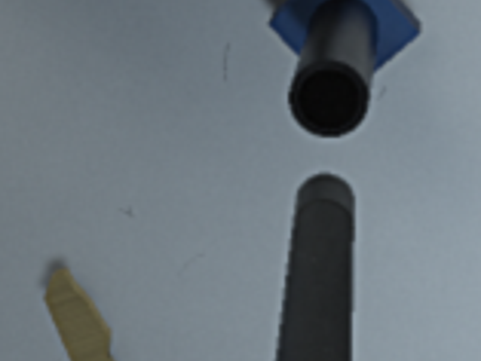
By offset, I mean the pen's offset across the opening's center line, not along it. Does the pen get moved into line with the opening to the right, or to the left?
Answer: left

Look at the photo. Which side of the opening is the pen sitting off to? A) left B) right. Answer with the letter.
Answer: B

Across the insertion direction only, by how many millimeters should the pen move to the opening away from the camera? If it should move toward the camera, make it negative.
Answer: -4.7 mm

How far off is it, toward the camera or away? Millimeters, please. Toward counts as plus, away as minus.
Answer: -4.7 mm

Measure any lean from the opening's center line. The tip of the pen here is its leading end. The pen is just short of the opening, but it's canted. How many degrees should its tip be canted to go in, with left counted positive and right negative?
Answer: -2°

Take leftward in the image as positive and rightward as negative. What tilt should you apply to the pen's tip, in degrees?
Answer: -2°

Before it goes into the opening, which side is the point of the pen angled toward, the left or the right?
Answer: It's angled toward the left.
